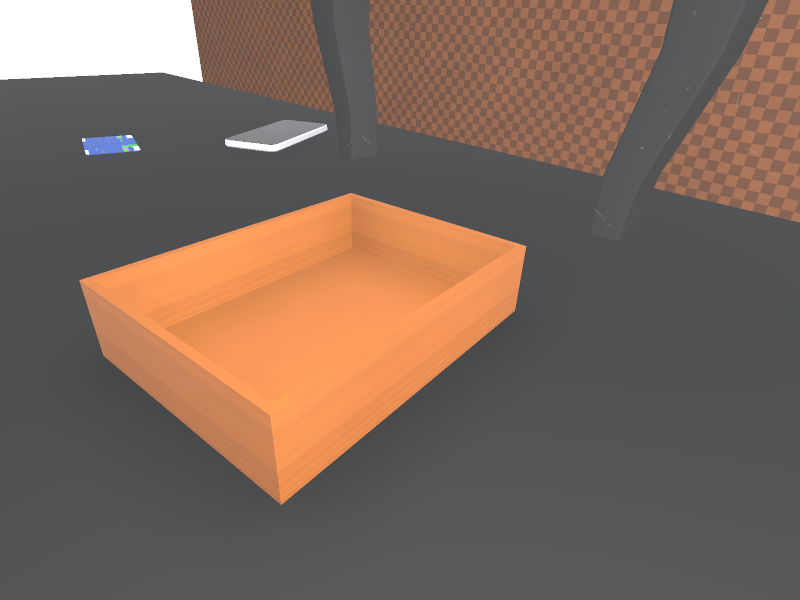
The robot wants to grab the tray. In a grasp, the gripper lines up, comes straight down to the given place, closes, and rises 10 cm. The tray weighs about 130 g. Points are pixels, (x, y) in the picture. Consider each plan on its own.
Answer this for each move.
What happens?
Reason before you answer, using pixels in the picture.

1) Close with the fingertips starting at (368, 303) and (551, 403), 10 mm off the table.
Way in: clear.
The fingers overlap it by 30 mm from their tips.
Width at the pads: 5 mm
Once gripped, the pads press on it head-on.
Weight: about 130 g
Center of mass: (328, 309), 64 mm horizontally from the middle of where it's gripped
The pads can hold that.
Answer: It's held firmly, and lifts cleanly.

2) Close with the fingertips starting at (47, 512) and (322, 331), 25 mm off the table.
Way in: clear.
The fingers overlap it by 15 mm from their tips.
Width at the pads: 4 mm
Once gripped, the pads press on it head-on.
Weight: about 130 g
Center of mass: (328, 309), 88 mm horizontally from the middle of where it's gripped
The pads can hold that.
Answer: It's held firmly, and lifts cleanly.

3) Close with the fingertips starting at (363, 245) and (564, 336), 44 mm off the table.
Way in: clear.
Between the pads: nothing. They close 4 mm short of it.
Answer: The fingers miss it, and close on air.

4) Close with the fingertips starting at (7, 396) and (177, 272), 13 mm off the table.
Way in: clear.
The fingers overlap it by 27 mm from their tips.
They meet a corner or a slope.
That's too steep for friction to hold.
Answer: It slips out as the fingers close.

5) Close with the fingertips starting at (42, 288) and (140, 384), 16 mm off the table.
Way in: a finger hits the tray at (146, 326).
Answer: A finger hits the tray on the way in.

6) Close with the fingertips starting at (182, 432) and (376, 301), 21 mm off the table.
Way in: clear.
The fingers overlap it by 19 mm from their tips.
Width at the pads: 3 mm
Once gripped, the pads press on it head-on.
Weight: about 130 g
Center of mass: (328, 309), 87 mm horizontally from the middle of where it's gripped
The pads can hold that.
Answer: It's held firmly, and lifts cleanly.

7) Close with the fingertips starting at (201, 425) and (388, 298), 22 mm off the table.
Way in: clear.
The fingers overlap it by 18 mm from their tips.
Width at the pads: 3 mm
Once gripped, the pads press on it head-on.
Weight: about 130 g
Center of mass: (328, 309), 88 mm horizontally from the middle of where it's gripped
The pads can hold that.
Answer: It's held firmly, and lifts cleanly.

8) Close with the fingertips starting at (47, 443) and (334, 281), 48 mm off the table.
Way in: clear.
Between the pads: nothing. They close 8 mm short of it.
Answer: The fingers miss it, and close on air.
